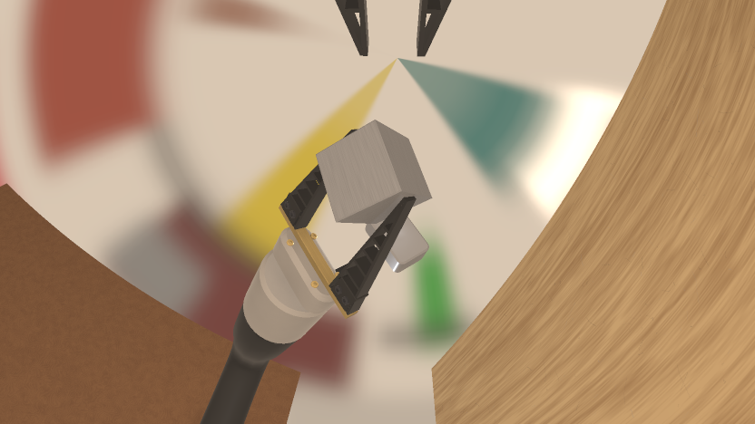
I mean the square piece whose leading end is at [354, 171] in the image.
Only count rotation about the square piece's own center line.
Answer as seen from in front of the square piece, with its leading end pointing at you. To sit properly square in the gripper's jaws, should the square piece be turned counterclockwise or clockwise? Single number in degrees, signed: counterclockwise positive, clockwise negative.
+17
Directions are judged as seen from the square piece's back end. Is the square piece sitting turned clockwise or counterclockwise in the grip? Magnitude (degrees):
Counterclockwise, 17°
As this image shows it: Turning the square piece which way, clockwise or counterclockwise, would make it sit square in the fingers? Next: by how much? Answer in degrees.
Counterclockwise, 17°
